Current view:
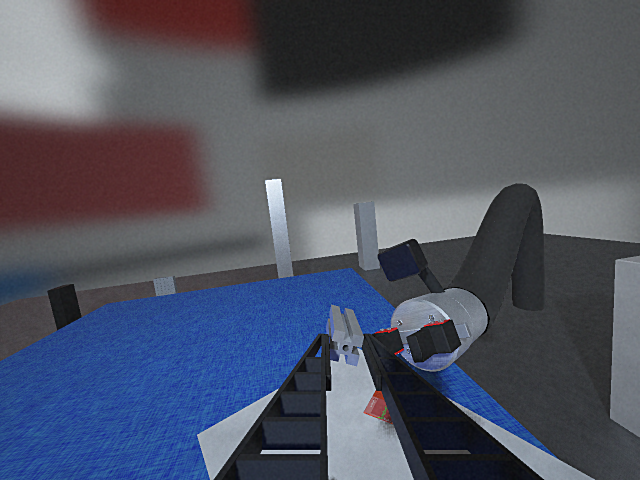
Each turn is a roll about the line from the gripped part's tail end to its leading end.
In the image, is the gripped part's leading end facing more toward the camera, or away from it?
away
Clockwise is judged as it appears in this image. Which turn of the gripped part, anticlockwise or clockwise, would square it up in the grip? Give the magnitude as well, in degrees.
anticlockwise, 13 degrees
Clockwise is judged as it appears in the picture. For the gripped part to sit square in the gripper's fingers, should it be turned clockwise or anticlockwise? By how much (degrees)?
anticlockwise, 13 degrees
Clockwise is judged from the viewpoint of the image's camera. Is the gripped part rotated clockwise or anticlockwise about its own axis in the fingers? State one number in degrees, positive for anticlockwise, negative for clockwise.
-13
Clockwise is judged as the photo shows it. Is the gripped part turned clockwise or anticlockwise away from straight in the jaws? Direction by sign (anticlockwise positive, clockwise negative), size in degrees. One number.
-13
